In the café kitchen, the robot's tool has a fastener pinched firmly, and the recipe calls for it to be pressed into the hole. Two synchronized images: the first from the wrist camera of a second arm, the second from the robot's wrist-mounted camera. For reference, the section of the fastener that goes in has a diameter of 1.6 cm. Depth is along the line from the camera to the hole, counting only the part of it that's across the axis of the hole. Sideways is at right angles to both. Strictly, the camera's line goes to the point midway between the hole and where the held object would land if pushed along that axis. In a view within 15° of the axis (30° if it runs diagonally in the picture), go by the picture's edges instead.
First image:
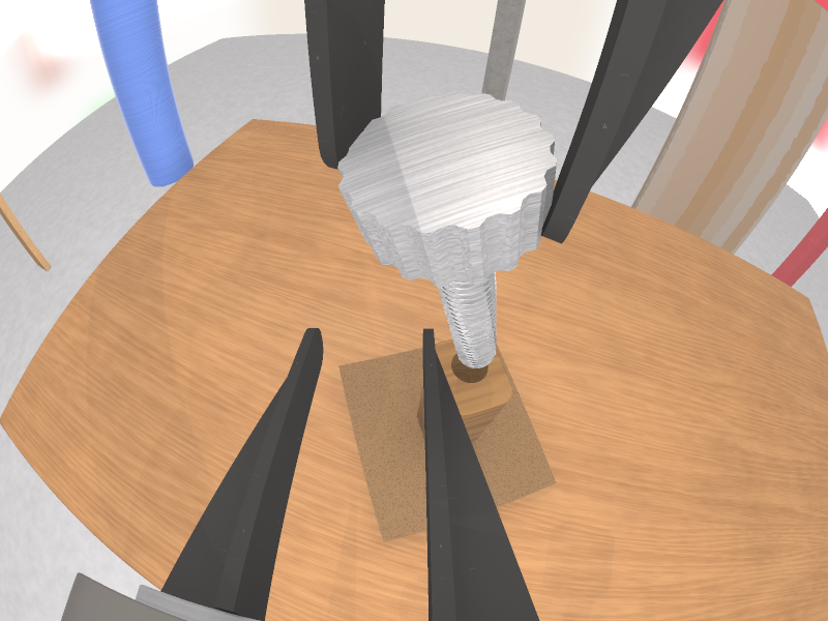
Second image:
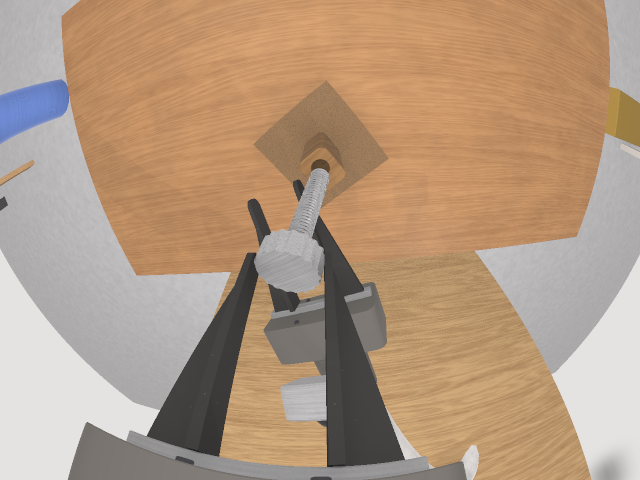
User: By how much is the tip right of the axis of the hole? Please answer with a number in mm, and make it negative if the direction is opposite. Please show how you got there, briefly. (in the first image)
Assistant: Tip at [476, 350], hole at [469, 365]
Gap along the axis ≈ 16.7 mm
Pushed straight in, it lands at [468, 368]
Its miss has a component of 0.2 px left
Scale that way ≈ 2.29 px/mm
Offset = 0.2 / 2.29 = 0.1 mm
Final answer: -0.1

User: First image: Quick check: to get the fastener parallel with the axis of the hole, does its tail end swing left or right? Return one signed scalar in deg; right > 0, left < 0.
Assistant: +10

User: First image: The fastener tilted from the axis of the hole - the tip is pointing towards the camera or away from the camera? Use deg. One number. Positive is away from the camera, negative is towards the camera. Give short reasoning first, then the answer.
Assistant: Tip at [476, 350]
50 mm back along its center line: [467, 286]
If it were straight, that would be at [511, 265]
The difference has a component of 30.4 px towards the camera
At about 2.59 px/mm, that's 30.4 / 2.59 = 11.7 mm
Its tail end leans asin(11.7 / 50) = 14° that way, so its tip points away from the camera
Final answer: +14
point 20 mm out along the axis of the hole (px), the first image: [479, 343]
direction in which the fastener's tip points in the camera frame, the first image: [0.20, 0.45, 0.87]
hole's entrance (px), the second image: [320, 168]
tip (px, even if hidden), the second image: [320, 176]
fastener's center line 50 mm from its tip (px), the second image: [306, 216]
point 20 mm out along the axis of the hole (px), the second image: [320, 175]
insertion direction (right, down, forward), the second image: [0.00, -0.55, 0.84]
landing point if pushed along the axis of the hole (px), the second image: [320, 170]
